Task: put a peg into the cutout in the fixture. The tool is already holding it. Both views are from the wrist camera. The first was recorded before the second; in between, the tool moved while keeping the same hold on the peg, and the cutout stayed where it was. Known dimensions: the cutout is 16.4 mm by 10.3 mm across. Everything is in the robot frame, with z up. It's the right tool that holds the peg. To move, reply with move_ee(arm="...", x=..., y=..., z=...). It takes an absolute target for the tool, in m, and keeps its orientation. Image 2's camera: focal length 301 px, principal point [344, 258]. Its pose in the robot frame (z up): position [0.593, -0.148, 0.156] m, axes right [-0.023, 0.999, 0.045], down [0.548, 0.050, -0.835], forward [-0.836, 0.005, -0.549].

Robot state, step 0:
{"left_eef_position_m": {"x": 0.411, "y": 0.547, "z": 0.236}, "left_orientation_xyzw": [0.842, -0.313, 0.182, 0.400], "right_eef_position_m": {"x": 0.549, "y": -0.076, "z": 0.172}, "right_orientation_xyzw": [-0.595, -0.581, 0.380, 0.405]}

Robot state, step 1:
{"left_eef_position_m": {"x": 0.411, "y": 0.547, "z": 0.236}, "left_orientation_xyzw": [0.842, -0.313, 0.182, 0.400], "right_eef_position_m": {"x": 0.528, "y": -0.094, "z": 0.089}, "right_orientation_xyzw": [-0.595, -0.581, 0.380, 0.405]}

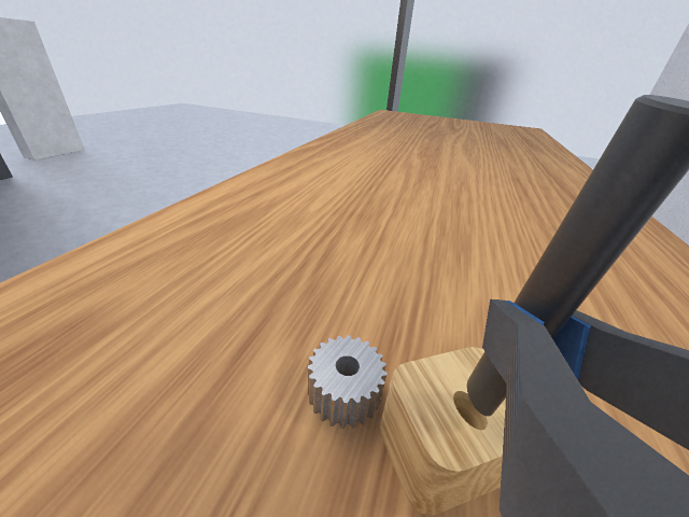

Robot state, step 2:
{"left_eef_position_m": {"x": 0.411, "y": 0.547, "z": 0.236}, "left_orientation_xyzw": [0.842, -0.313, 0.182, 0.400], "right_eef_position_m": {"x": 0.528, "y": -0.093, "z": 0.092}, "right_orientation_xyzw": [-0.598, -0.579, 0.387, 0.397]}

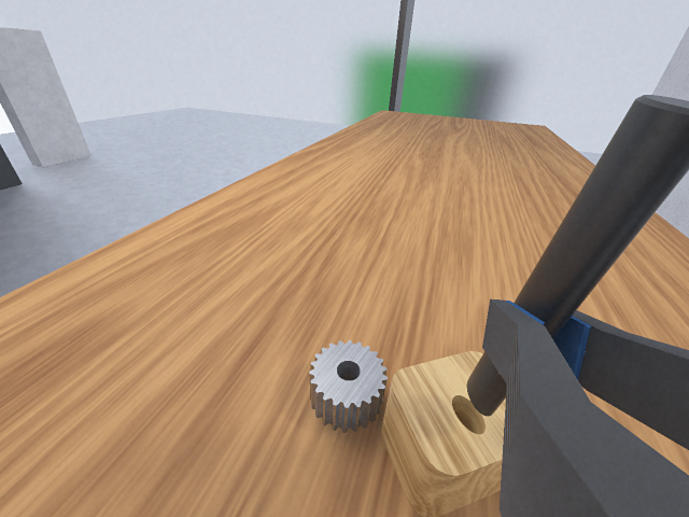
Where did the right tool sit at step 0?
{"x": 0.549, "y": -0.076, "z": 0.172}
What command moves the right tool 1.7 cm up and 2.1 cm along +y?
move_ee(arm="right", x=0.528, y=-0.072, z=0.109)
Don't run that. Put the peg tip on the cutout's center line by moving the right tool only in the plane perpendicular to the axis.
move_ee(arm="right", x=0.527, y=-0.093, z=0.092)
